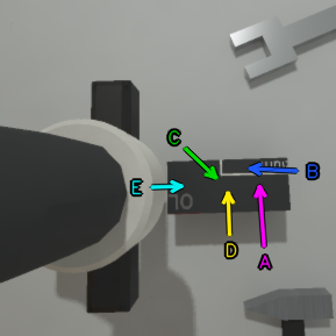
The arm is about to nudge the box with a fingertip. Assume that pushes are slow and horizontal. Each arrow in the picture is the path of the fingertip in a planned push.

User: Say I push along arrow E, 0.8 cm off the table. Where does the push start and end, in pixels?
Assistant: From (152, 187) to (181, 186)

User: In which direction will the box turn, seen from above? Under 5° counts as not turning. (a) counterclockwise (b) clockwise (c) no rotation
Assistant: c
